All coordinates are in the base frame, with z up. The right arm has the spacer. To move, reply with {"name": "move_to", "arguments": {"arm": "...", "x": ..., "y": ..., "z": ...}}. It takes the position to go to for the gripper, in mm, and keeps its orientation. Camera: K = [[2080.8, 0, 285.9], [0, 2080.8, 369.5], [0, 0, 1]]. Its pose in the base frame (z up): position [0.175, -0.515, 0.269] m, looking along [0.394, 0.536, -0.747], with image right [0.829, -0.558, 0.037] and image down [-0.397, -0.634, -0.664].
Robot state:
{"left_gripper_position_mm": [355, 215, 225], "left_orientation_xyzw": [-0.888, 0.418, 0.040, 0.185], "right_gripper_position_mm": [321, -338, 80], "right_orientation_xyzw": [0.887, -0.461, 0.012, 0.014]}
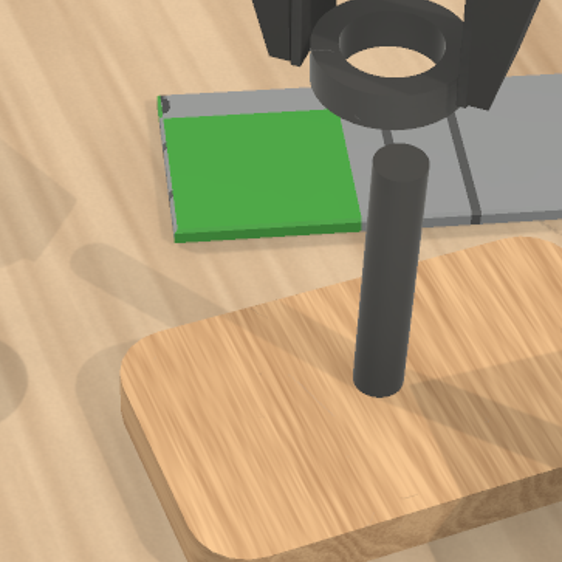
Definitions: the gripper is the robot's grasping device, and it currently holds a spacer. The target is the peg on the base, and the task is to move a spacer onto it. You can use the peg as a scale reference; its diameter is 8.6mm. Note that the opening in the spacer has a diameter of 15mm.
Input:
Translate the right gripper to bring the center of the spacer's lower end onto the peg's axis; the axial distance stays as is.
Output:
{"name": "move_to", "arguments": {"arm": "right", "x": 325, "y": -338, "z": 80}}
